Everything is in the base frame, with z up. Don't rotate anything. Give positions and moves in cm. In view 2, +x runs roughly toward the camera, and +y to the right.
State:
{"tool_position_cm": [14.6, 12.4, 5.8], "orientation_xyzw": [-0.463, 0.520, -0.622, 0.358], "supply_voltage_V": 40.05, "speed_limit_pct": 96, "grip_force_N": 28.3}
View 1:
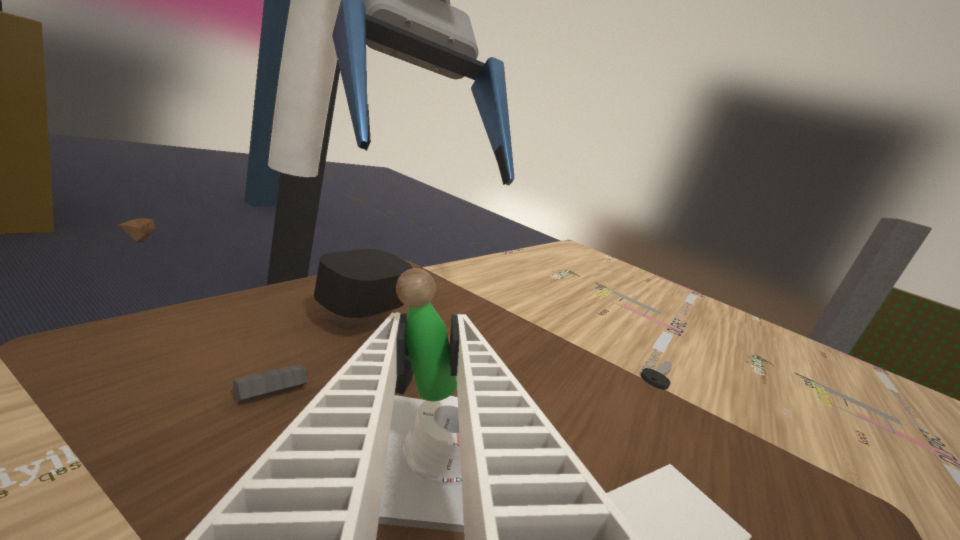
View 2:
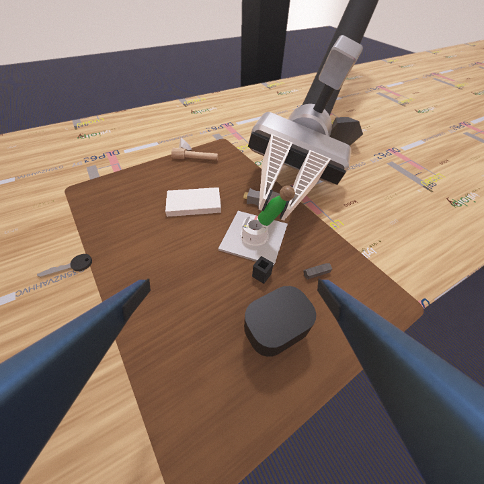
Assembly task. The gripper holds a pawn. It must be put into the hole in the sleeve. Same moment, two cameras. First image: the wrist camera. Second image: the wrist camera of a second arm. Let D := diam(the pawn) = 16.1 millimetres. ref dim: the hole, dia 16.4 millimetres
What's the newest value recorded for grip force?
28.3 N
